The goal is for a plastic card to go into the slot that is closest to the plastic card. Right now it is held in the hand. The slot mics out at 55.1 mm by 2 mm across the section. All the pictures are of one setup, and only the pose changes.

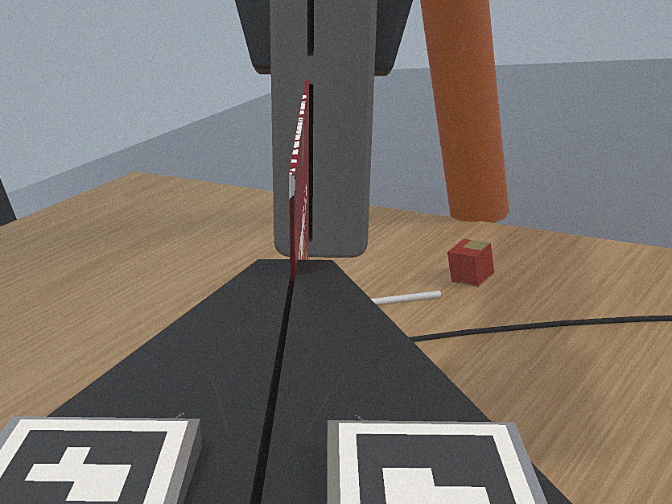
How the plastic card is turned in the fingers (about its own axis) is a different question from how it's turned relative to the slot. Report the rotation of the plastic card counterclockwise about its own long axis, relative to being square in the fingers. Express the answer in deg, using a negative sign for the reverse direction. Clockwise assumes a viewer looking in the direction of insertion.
0
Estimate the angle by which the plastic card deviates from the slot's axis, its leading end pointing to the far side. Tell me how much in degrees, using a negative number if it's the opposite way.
0
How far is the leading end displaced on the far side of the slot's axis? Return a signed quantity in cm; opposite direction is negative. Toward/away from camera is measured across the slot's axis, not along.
-0.6
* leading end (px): (307, 171)
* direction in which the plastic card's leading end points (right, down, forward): [0.00, -0.36, 0.93]

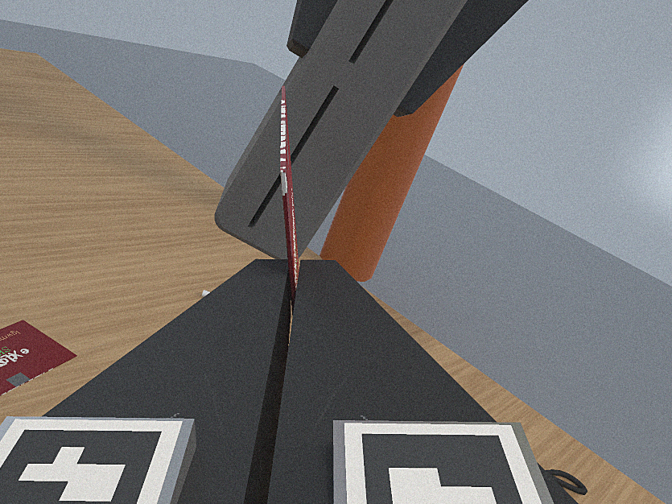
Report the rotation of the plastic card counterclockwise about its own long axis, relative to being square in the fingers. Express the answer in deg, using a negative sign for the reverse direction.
4
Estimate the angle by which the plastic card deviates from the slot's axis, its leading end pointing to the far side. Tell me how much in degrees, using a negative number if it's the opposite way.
1
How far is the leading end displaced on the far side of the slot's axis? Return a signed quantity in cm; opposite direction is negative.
0.0
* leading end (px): (290, 177)
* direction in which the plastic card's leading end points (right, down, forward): [-0.06, -0.34, 0.94]

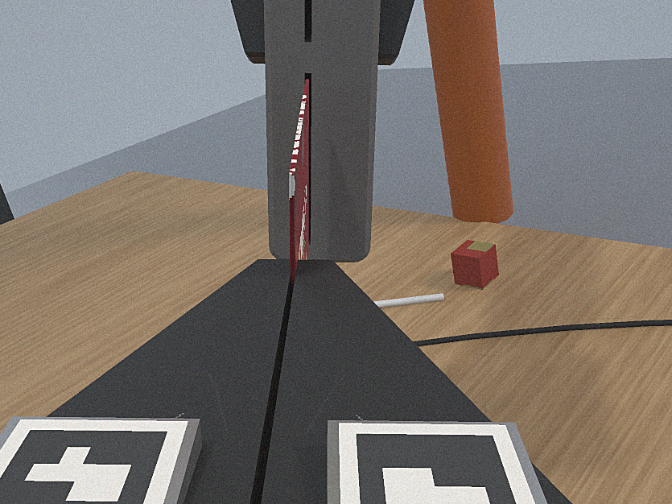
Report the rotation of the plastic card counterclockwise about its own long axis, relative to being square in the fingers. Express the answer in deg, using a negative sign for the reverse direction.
0
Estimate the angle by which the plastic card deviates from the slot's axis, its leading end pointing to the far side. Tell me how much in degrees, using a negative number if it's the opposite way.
0
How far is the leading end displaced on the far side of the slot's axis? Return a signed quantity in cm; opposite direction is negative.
0.0
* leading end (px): (307, 171)
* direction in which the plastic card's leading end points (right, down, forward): [0.00, -0.36, 0.93]

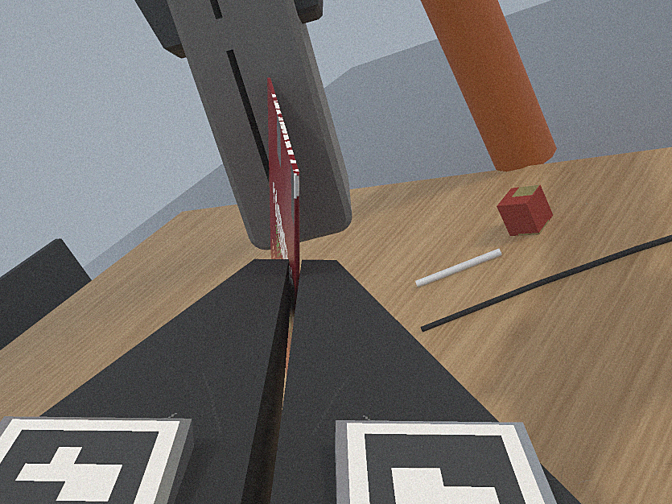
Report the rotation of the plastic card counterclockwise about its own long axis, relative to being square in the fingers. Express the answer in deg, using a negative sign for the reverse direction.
0
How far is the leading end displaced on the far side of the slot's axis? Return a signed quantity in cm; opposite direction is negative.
0.7
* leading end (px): (270, 169)
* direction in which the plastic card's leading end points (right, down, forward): [-0.13, -0.37, 0.92]

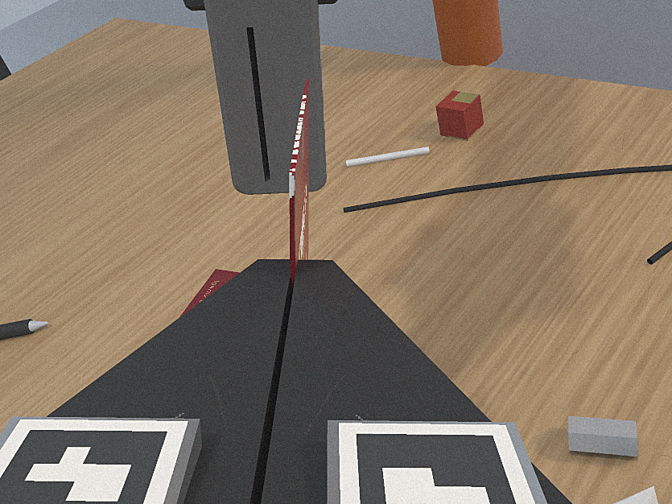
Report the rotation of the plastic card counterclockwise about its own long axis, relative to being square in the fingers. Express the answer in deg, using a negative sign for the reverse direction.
0
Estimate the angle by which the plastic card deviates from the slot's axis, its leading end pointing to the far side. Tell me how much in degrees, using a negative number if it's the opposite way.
15
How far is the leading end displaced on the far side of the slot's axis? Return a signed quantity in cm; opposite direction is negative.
0.5
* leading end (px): (307, 171)
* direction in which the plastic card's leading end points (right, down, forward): [0.00, -0.36, 0.93]
